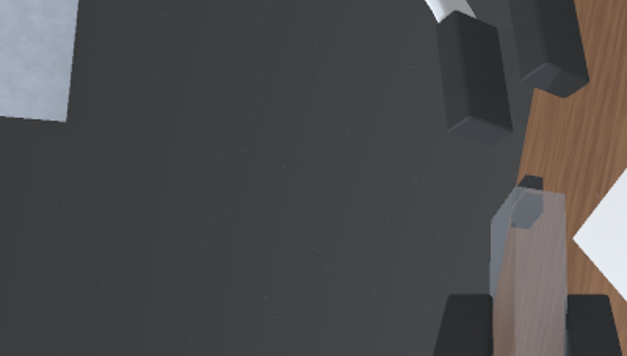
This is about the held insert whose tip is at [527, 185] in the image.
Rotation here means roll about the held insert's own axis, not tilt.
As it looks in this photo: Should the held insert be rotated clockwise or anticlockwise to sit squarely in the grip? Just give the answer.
anticlockwise
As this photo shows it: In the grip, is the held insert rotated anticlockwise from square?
no
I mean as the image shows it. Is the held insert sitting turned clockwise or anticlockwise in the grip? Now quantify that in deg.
clockwise, 19 deg
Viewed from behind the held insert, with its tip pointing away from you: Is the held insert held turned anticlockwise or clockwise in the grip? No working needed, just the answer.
clockwise
